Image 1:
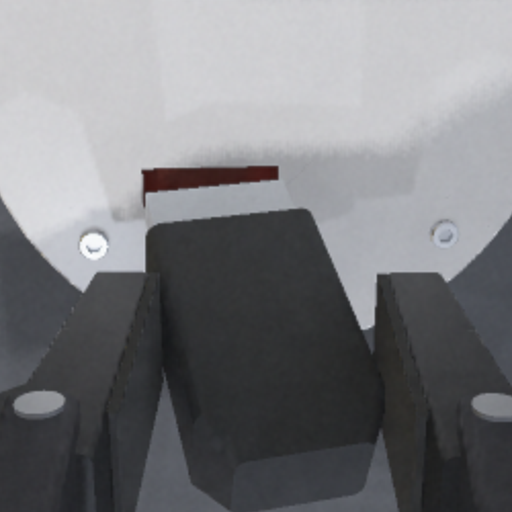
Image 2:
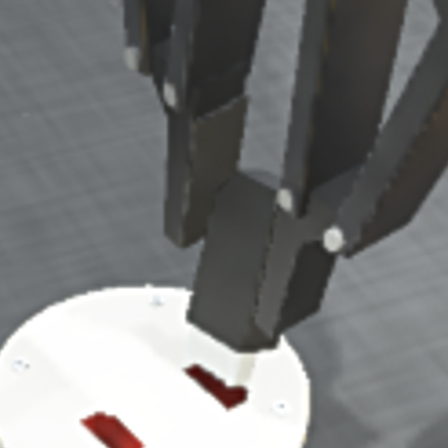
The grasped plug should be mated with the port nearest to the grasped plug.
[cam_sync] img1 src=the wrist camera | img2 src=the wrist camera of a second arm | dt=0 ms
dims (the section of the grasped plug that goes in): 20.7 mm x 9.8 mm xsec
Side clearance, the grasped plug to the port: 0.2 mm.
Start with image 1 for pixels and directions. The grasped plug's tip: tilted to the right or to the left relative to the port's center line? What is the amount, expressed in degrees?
left, 5 degrees
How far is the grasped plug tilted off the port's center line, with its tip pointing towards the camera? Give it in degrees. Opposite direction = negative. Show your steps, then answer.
If it were straight, the grasped plug would be seen about 22° from end-on
It's seen about 43° from end-on
Its tail end leans 43 - 22 = 21° further from the camera, so its tip points nearer to the camera
=> 21
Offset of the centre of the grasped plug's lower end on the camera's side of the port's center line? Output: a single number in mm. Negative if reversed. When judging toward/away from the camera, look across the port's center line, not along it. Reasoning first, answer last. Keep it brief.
Image 1: tip at [213, 210], port at [210, 198]
Image 2: tip at [220, 368], port at [218, 383]
Let g be the gap along the axis, d the offset away from image 1's camera, and s the offset to the right in image 1
s ≈ 0.0 mm
In image 1 it looks 1.9 mm out along the axis: 0.36 g + 0.93 d = 1.9
In image 2 it looks 3.9 mm out along the axis: 0.75 g + 0.53 d + 0.38 s = 3.9
Solving: g = 5.2 mm, d = 0.0 mm
=> 0.0
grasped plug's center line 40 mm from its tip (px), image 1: [282, 419]
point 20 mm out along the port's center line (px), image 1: [220, 249]
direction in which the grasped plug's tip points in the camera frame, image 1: [-0.24, -0.70, 0.68]
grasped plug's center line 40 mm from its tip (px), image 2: [263, 218]
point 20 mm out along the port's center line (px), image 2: [226, 324]
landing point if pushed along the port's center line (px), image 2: [218, 383]
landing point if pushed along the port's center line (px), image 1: [210, 198]
